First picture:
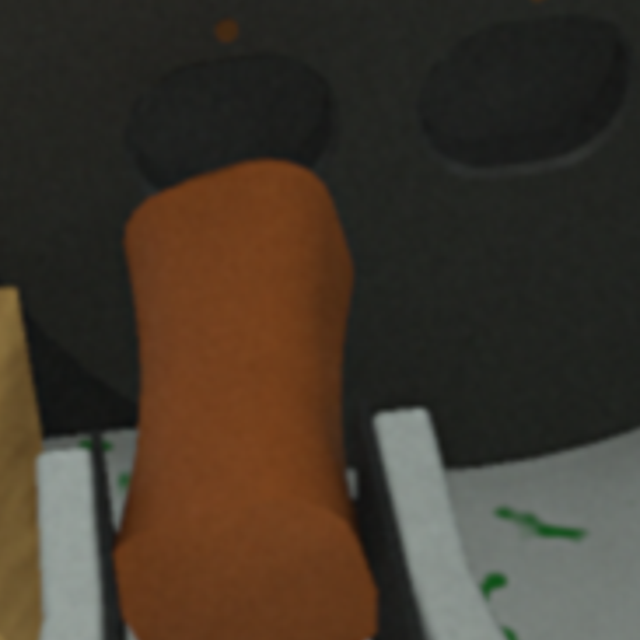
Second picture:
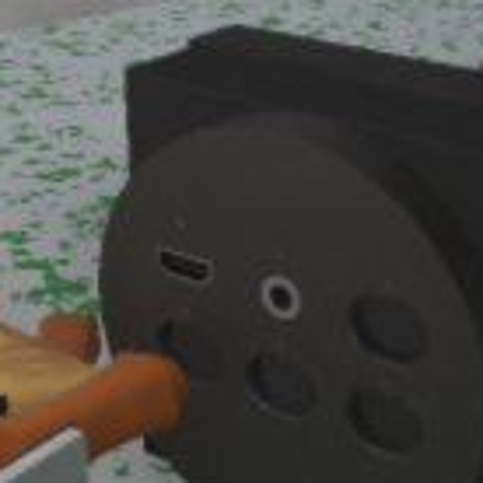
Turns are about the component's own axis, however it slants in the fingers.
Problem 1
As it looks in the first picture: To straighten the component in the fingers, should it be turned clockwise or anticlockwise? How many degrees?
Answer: 15 deg clockwise
